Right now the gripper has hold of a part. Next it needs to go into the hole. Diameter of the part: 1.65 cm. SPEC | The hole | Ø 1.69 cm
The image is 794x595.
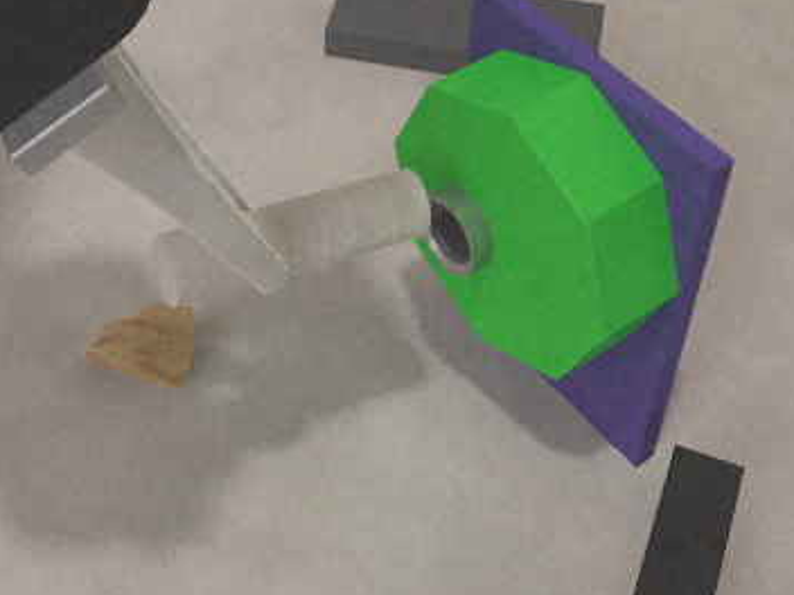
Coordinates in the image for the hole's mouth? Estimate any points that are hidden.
[445, 236]

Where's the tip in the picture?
[414, 202]

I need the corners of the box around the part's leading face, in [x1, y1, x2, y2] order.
[398, 168, 430, 236]

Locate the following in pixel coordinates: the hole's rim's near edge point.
[459, 228]

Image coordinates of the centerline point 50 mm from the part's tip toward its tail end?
[214, 257]

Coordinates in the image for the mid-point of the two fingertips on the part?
[262, 255]

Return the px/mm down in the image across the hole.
4.1

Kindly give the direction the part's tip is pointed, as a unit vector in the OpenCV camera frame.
[0.89, -0.21, 0.41]

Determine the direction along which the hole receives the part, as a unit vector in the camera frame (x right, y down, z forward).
[0.79, -0.37, 0.50]

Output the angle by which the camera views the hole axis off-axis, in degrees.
61.8 degrees

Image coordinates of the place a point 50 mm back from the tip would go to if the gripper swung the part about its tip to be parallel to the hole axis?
[234, 296]

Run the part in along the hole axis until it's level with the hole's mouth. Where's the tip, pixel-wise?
[451, 182]

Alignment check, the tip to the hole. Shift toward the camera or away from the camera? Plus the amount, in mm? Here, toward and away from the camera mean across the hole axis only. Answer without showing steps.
away, 15.7 mm

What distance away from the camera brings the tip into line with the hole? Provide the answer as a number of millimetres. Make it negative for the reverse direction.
+15.7

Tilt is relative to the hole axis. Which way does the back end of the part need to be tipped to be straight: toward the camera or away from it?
The back end needs to be tipped toward the camera.

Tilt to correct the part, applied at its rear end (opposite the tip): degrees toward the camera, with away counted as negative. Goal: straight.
3.9°

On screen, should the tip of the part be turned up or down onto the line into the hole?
up

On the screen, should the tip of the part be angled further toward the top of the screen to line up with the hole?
Yes
